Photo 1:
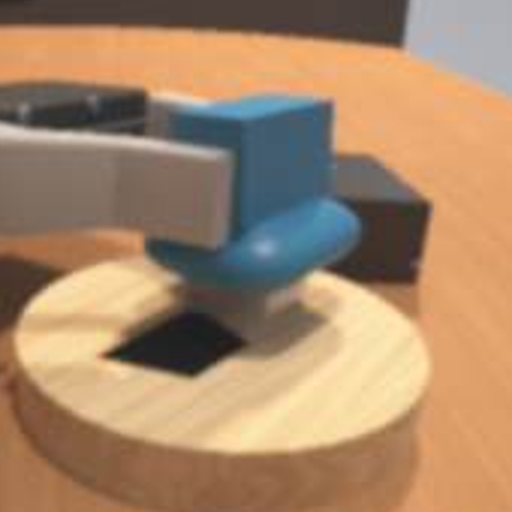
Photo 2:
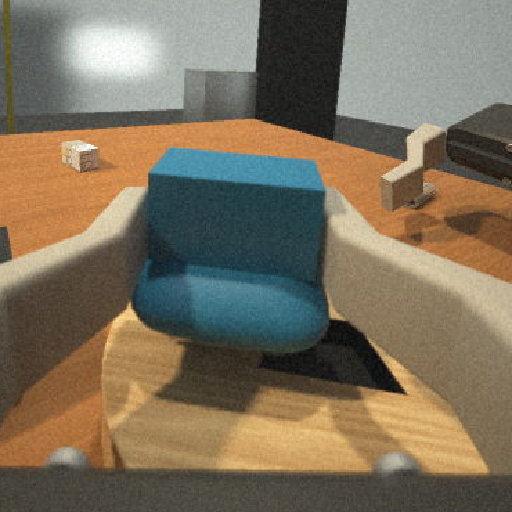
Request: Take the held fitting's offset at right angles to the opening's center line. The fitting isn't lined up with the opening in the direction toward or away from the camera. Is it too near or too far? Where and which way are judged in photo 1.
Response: Too far
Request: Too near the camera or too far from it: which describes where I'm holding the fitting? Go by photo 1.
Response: Too far from it.
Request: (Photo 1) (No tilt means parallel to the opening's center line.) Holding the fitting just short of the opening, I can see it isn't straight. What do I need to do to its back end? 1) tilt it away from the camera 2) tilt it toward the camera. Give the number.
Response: 2
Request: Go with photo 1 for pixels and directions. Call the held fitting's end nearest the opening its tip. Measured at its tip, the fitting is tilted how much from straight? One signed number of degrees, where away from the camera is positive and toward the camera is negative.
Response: -2°
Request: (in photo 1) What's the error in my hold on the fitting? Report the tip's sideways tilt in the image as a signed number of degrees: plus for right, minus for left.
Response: 4°
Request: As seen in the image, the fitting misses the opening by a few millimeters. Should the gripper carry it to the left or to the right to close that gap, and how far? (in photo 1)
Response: To the left, 17.7 mm
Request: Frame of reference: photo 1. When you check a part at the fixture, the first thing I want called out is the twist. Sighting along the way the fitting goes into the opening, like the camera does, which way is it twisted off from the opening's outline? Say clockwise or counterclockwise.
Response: counterclockwise
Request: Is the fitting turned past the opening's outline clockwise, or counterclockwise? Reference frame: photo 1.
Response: counterclockwise
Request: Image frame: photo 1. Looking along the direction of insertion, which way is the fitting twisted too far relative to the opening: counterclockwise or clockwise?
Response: counterclockwise
